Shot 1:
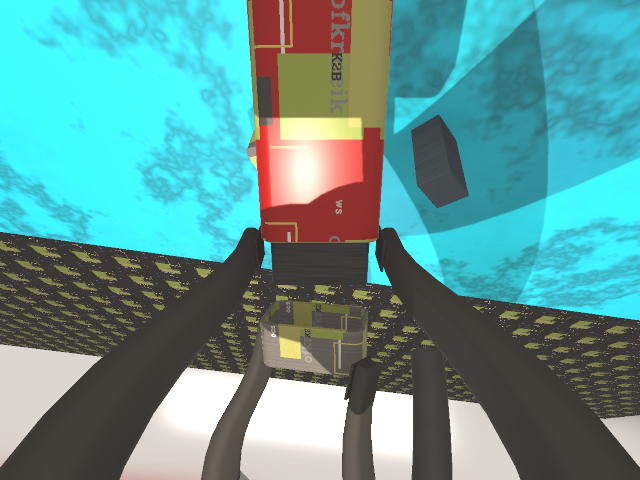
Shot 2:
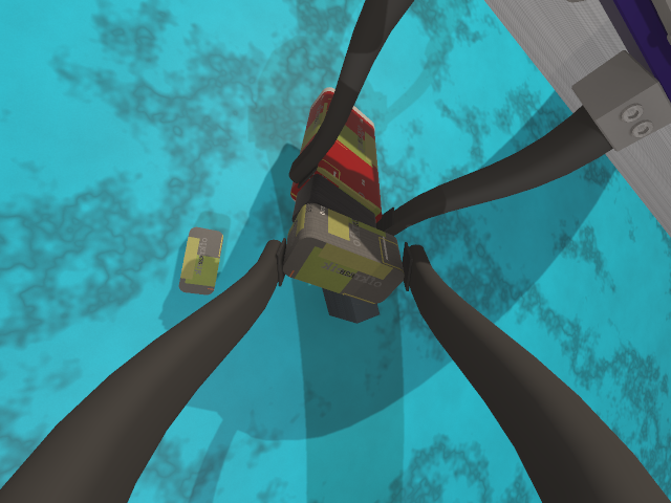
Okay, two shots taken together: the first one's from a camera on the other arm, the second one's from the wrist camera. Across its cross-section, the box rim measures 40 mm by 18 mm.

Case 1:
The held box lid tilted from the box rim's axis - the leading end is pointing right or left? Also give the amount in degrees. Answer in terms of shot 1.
left, 1 degree
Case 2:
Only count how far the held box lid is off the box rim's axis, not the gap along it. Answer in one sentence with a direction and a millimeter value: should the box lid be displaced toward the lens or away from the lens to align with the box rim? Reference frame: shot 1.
It should be displaced 9.0 mm away from the lens.
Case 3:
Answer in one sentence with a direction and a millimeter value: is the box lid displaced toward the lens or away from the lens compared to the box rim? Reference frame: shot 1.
It is displaced 9.0 mm toward the lens.
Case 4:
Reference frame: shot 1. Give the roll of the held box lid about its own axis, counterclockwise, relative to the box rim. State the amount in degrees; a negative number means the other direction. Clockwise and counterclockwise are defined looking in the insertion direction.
12
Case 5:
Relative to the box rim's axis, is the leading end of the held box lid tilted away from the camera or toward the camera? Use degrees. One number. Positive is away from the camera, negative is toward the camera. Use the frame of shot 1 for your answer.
3
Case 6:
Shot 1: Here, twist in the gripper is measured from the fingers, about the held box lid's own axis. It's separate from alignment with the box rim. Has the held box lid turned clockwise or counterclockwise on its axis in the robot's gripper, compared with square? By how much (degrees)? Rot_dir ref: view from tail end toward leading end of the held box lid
clockwise, 27 degrees
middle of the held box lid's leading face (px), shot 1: (314, 314)
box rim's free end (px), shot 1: (320, 275)
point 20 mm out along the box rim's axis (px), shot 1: (320, 314)
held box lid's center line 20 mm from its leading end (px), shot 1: (316, 354)
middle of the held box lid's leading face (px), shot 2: (343, 238)
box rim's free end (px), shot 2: (335, 231)
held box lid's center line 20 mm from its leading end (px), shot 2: (344, 273)
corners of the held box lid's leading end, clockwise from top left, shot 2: (306, 199), (401, 238), (374, 270), (284, 238)
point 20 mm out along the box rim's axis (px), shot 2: (333, 261)
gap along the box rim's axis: 0.0142 m
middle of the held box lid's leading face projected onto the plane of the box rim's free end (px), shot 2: (344, 217)
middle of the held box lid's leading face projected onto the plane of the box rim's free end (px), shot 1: (314, 285)
